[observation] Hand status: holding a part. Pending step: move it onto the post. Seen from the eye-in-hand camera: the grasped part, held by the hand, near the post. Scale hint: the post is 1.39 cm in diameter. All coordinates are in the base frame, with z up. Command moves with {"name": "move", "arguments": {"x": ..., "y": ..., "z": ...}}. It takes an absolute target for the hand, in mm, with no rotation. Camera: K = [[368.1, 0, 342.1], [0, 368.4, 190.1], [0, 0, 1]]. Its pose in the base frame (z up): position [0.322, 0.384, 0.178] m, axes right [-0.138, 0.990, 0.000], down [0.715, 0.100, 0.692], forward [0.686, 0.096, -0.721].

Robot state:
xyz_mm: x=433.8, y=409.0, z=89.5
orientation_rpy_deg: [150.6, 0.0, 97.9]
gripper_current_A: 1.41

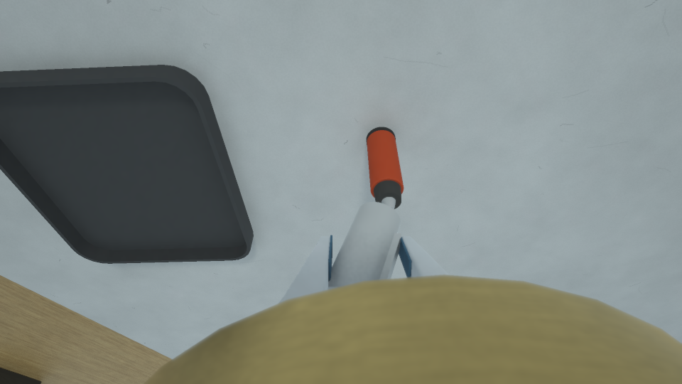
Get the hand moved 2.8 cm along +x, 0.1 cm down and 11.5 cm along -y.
{"name": "move", "arguments": {"x": 461.8, "y": 294.0, "z": 88.5}}
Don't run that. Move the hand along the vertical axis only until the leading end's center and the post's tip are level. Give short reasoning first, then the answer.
Now at x=433.8, y=409.0, z=89.5
Move by x=0.0, y=0.0, z=-19.6
x: 433.8 + 0.0 = 433.8
y: 409.0 + 0.0 = 409.0
z: 89.5 - 19.6 = 69.9
Answer: {"name": "move", "arguments": {"x": 433.8, "y": 409.0, "z": 69.9}}
